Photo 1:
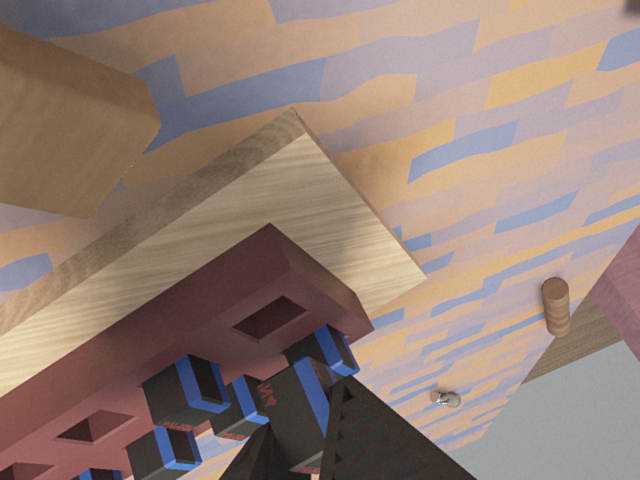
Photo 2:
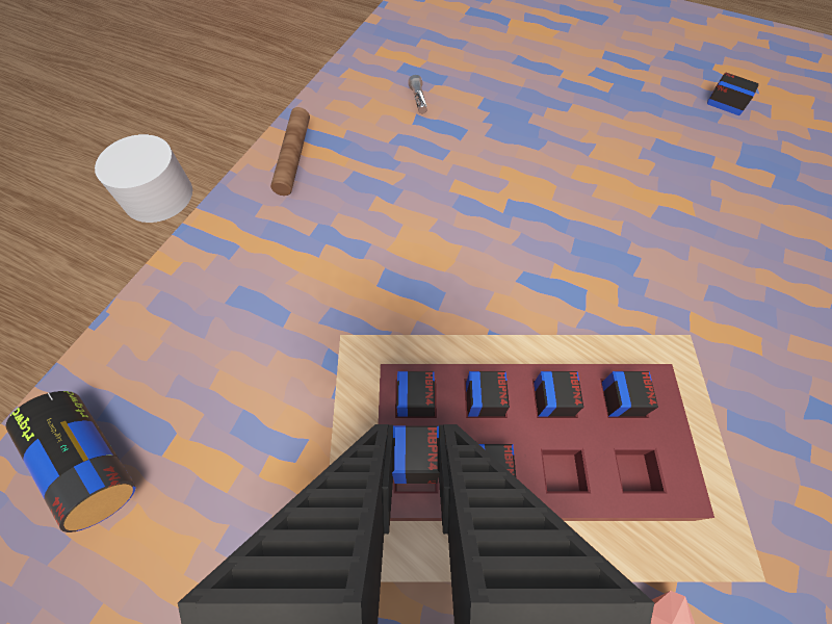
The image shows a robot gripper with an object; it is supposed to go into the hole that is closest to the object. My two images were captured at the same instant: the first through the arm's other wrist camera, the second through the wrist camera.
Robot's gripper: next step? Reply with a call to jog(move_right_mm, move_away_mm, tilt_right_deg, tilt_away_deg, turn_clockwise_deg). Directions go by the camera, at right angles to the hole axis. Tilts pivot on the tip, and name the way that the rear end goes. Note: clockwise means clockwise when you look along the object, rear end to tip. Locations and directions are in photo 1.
jog(0.0, 0.0, 0, 0, 0)
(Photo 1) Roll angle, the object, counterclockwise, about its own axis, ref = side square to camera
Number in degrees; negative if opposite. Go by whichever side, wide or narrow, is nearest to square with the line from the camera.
+19
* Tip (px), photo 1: [293, 374]
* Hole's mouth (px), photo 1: [270, 320]
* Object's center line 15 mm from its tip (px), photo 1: [318, 432]
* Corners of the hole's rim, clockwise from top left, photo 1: [231, 328], [282, 296], [307, 312], [260, 342]
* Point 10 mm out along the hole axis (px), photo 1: [285, 355]
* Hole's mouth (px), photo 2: [415, 469]
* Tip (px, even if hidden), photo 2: [415, 461]
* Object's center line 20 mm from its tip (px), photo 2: [415, 449]
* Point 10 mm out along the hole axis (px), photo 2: [415, 464]
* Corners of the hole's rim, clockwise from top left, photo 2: [396, 449], [435, 449], [436, 491], [395, 491]
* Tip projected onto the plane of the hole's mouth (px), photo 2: [415, 469]
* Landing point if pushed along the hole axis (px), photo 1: [270, 320]
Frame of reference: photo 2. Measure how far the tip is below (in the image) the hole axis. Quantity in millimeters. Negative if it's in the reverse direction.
0
